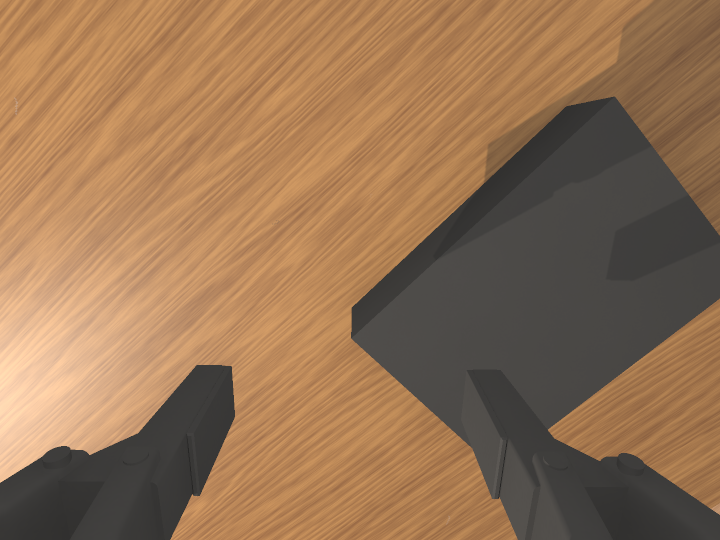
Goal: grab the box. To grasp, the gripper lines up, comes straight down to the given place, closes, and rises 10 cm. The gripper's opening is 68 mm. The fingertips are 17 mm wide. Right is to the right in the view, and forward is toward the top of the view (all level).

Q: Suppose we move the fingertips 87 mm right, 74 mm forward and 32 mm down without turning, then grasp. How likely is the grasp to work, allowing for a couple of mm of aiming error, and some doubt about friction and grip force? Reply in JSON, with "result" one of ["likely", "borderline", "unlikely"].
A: {"result": "unlikely"}

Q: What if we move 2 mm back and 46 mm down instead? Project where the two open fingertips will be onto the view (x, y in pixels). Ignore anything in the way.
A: (266, 331) and (434, 334)

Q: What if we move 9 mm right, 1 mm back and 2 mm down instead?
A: (265, 389) and (489, 393)

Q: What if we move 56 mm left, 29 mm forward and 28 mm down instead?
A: (82, 270) and (283, 275)

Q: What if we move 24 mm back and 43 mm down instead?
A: (268, 384) and (433, 387)
